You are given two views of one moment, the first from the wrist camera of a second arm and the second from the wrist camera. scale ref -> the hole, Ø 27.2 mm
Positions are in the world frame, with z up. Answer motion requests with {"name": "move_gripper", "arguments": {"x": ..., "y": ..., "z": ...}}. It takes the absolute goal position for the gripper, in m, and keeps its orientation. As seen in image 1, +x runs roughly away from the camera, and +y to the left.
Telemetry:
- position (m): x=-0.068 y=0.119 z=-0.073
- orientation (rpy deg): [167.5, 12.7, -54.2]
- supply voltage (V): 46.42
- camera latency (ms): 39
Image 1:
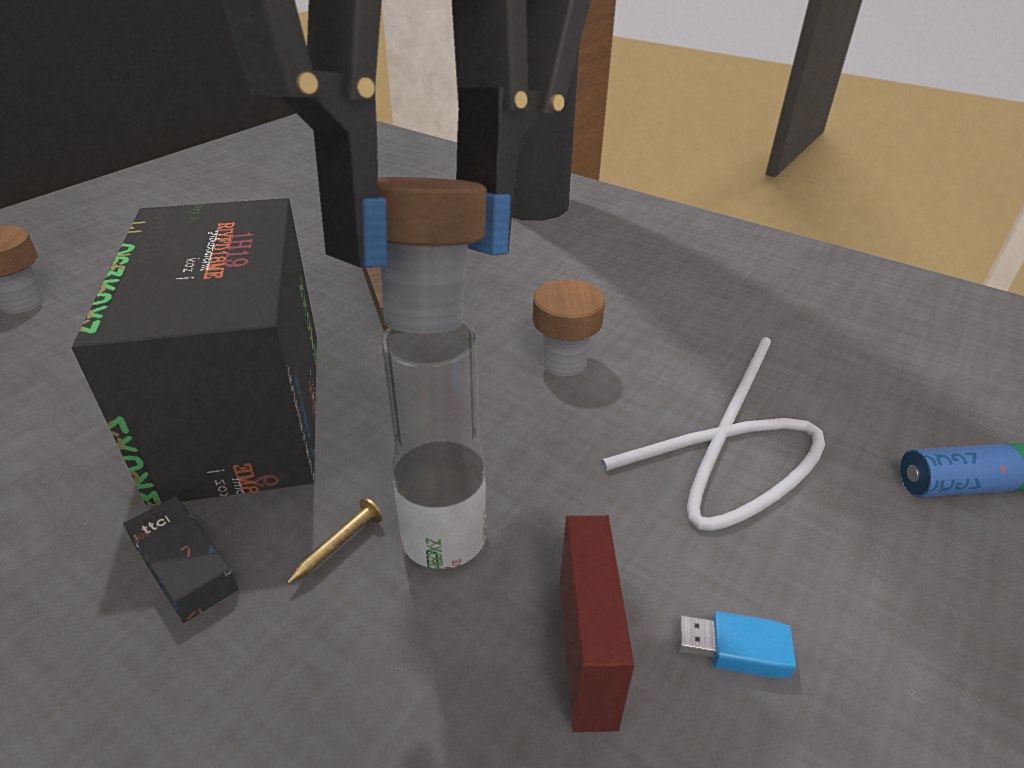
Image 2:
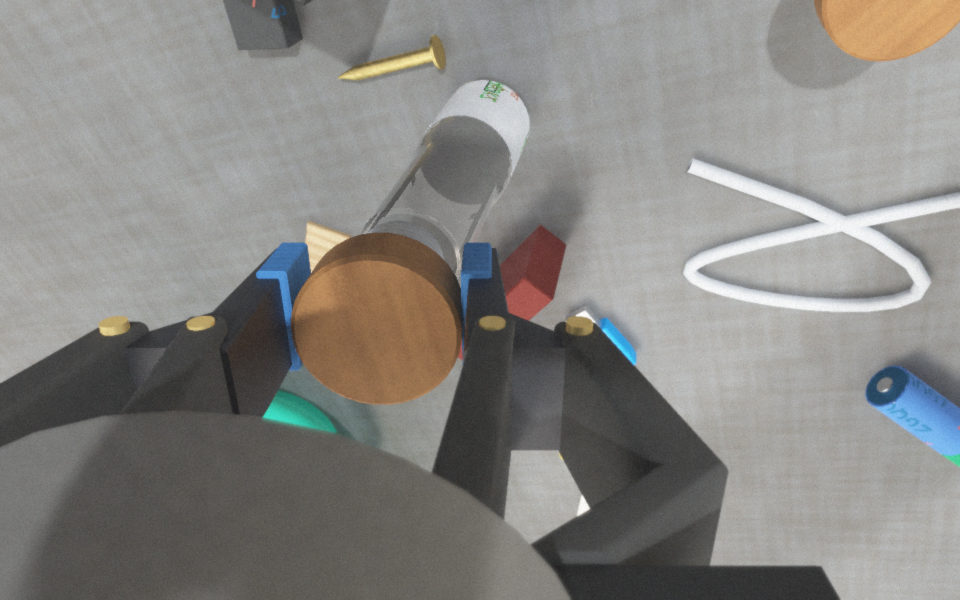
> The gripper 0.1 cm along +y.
{"name": "move_gripper", "arguments": {"x": -0.068, "y": 0.120, "z": -0.073}}
